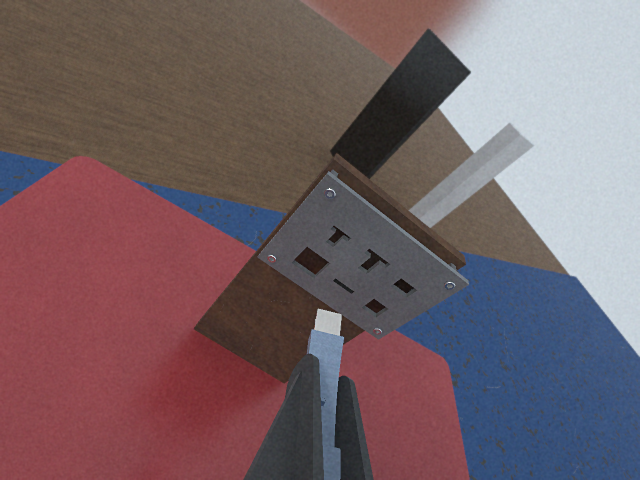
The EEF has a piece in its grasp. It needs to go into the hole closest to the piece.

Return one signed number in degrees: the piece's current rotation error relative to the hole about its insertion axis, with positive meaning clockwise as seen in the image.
-23
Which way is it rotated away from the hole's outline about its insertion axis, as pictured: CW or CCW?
CCW
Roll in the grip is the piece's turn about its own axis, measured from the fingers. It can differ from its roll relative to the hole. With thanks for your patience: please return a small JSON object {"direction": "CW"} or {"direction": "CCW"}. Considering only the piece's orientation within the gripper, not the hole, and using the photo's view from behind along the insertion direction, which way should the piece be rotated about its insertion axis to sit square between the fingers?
{"direction": "CW"}
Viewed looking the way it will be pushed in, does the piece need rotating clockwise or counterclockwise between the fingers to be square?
clockwise
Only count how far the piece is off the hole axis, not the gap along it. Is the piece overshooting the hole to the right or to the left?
left
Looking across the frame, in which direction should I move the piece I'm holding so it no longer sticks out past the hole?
To the right.
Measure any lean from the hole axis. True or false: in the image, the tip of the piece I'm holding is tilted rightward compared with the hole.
False
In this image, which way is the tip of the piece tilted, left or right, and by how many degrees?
Left, 5 degrees
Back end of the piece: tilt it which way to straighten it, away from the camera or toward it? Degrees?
Toward the camera, 3°
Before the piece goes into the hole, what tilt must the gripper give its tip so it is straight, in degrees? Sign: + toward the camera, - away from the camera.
-3°
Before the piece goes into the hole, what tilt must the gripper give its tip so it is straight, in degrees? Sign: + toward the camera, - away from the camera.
-3°
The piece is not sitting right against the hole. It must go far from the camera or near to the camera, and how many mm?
Near to the camera, by 4.9 mm.
